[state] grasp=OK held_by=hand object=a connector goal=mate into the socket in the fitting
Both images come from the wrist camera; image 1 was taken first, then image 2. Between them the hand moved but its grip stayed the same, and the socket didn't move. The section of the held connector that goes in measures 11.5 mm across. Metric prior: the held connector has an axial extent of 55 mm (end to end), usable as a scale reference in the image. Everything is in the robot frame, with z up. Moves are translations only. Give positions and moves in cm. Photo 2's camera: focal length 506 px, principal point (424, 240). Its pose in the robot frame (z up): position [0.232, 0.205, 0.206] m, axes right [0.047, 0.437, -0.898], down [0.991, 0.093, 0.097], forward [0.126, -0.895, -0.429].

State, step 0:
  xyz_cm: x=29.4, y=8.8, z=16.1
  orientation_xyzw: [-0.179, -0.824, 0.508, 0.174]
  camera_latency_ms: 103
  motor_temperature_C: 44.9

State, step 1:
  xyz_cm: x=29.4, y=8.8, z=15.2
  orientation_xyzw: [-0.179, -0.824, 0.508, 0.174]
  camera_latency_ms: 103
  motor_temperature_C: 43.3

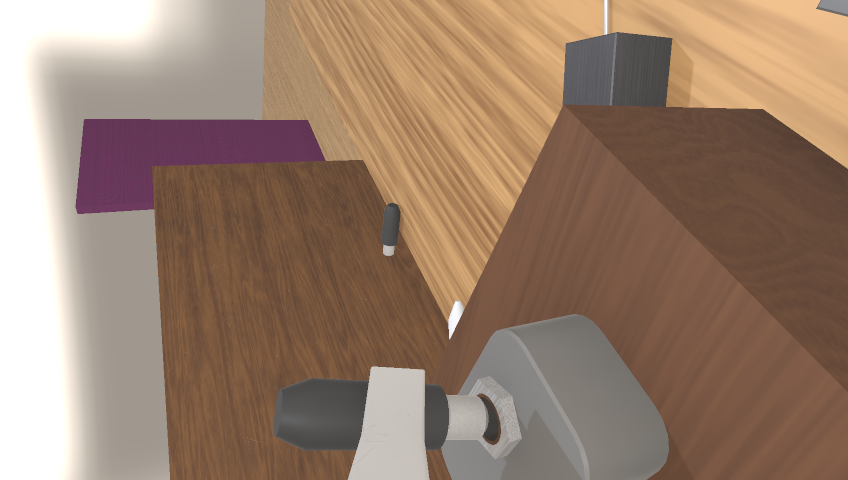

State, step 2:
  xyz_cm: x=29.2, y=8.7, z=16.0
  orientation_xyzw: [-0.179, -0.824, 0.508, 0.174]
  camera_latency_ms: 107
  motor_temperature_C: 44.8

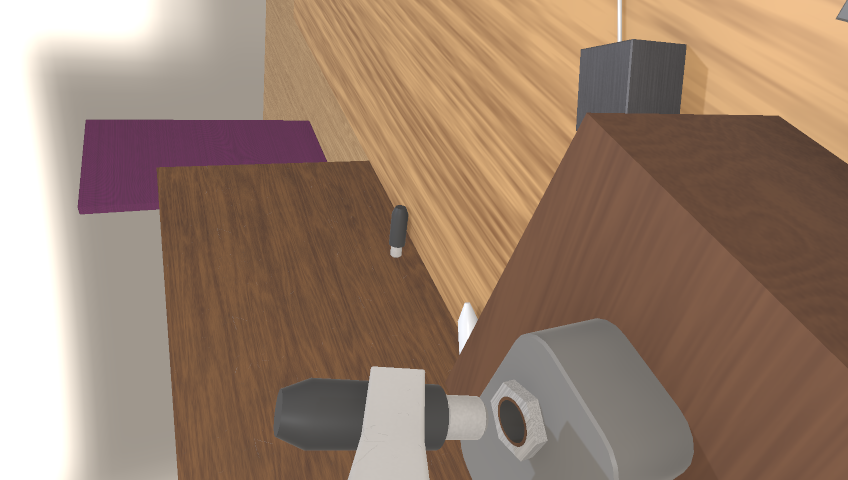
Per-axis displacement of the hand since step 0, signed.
x=-0.2, y=-0.1, z=-0.1
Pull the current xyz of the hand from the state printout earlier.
x=29.2, y=8.7, z=16.0
